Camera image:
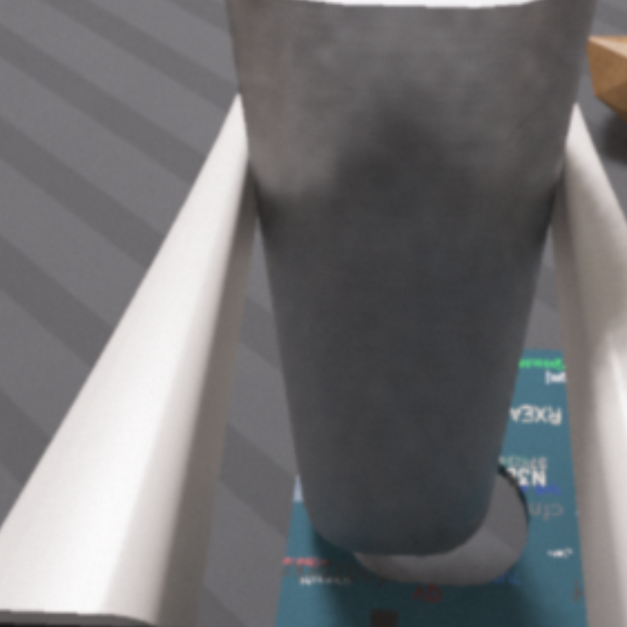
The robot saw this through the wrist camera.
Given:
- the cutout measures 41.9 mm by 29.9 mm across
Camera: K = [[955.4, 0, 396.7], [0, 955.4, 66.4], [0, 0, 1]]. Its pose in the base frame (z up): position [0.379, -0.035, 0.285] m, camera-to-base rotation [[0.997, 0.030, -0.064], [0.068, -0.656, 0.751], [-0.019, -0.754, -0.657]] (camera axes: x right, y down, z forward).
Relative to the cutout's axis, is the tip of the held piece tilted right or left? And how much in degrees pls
2° left
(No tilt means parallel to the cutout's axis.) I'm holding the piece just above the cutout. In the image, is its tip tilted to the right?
No
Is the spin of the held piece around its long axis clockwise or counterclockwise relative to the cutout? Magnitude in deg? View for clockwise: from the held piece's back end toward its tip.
2° counterclockwise
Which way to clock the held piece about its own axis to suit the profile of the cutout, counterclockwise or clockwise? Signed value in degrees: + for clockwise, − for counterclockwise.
2
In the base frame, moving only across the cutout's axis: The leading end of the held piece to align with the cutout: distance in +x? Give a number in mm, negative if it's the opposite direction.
8.5
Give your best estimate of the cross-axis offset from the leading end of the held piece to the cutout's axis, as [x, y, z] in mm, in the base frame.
[8.5, -1.4, 0.0]
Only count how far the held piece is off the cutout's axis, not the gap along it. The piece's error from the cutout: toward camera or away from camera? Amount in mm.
Away from camera, 2.0 mm.
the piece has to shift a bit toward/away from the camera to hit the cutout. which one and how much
toward, 2.0 mm
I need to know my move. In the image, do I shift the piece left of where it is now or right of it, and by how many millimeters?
Right of it, 8.3 mm
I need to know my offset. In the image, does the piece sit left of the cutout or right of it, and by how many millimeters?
Left of it, 8.3 mm
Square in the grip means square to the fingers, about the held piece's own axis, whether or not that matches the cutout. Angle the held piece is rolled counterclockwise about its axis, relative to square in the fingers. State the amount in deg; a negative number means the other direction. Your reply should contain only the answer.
0
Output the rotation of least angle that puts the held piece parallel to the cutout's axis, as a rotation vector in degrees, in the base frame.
[-4, -2, 0]
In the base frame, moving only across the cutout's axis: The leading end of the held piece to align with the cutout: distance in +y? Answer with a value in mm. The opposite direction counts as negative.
-1.4
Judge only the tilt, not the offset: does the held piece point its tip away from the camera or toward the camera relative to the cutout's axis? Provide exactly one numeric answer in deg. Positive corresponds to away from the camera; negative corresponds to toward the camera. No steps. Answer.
4
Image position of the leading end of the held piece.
(396, 483)
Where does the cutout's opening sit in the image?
(434, 512)
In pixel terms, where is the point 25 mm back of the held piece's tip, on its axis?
(397, 433)
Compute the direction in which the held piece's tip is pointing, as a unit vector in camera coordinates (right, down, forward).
[-0.01, 0.70, 0.71]
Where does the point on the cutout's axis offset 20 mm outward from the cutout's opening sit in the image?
(435, 469)
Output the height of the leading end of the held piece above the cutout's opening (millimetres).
9.9
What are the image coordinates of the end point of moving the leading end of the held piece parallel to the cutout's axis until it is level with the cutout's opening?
(397, 503)
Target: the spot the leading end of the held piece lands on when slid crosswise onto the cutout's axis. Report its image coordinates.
(435, 491)
